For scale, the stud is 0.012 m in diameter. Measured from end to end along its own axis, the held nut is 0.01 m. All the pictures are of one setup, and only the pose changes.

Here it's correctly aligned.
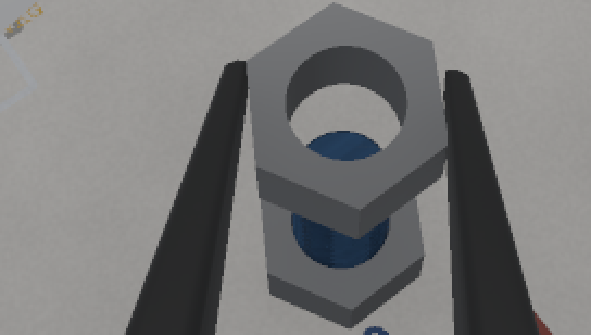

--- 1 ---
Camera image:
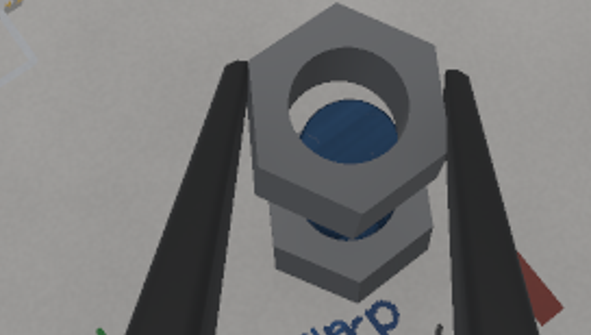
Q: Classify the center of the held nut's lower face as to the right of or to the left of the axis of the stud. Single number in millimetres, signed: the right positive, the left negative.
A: -1
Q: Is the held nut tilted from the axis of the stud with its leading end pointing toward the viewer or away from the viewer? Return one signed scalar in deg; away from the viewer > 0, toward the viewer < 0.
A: 2
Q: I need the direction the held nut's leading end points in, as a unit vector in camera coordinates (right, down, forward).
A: [-0.10, 0.48, 0.87]

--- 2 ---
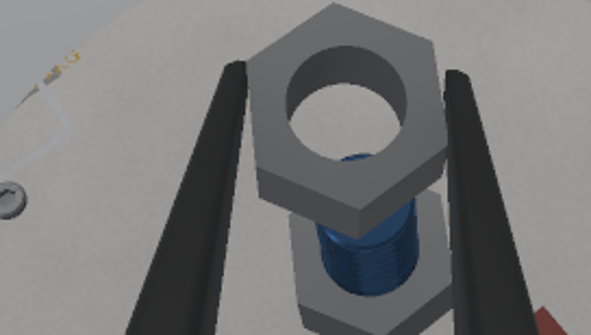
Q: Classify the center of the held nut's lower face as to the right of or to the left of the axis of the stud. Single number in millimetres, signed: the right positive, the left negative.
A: -1
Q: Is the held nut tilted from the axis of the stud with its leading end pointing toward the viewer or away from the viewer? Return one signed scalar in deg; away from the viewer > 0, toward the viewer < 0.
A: 4
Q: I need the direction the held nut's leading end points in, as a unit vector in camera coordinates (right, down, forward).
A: [-0.03, 0.52, 0.86]

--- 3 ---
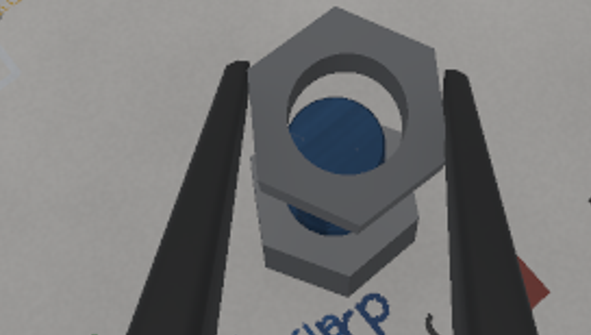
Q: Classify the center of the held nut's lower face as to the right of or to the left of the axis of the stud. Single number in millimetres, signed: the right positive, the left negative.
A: 1
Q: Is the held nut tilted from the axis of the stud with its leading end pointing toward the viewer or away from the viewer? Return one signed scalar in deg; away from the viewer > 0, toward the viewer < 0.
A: 12
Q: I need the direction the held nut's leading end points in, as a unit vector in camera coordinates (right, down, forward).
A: [-0.04, 0.33, 0.94]

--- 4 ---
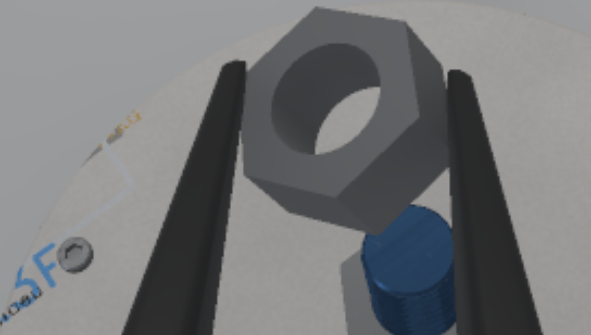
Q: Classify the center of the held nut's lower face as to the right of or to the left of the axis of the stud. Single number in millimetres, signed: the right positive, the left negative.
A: -2
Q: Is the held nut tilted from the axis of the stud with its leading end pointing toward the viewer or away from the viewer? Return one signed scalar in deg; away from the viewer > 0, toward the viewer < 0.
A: -4
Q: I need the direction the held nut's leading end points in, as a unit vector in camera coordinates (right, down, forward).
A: [0.42, 0.56, 0.72]
